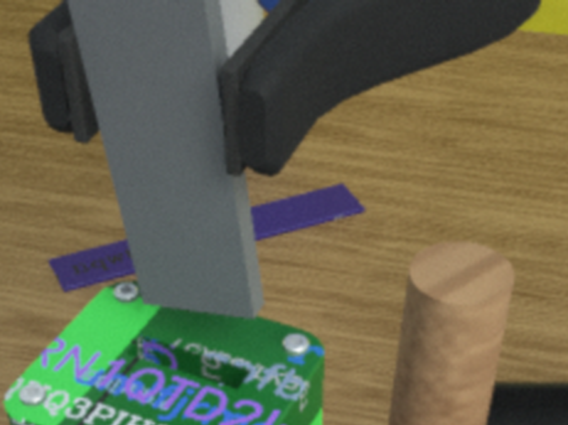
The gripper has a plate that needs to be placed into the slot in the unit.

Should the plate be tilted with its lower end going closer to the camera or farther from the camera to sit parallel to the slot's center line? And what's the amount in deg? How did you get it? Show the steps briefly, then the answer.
If it were straight, the plate would be seen about 53° from end-on
It's seen about 57° from end-on
Its top leans 57 - 53 = 4° farther from the camera, so its lower end points closer to the camera
Final answer: farther, 4°

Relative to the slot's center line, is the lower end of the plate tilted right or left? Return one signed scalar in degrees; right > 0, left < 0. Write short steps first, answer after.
Lower end at [203, 304]
30 mm back along its center line: [168, 131]
If it were straight, that would be at [190, 135]
The difference has a component of 21.6 px left
At about 6.8 px/mm, that's 21.6 / 6.8 = 3.2 mm
Its top leans asin(3.2 / 30) = 6° that way, so its lower end points right
Final answer: 6

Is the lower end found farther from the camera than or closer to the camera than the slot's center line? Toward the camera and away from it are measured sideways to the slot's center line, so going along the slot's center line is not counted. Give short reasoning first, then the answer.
Lower end at [203, 304], slot at [188, 361]
Gap along the axis ≈ 6.7 mm
Pushed straight in, it lands at [205, 336]
Its miss has a component of 24.2 px farther from the camera
Scale that way ≈ 3.75 px/mm
Offset = 24.2 / 3.75 = 6.5 mm
Final answer: farther

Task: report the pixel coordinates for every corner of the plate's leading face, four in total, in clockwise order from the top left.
[155, 290], [264, 304], [254, 320], [143, 304]

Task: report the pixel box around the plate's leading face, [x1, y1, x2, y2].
[143, 290, 264, 320]

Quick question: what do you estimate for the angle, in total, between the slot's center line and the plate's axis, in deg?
7°
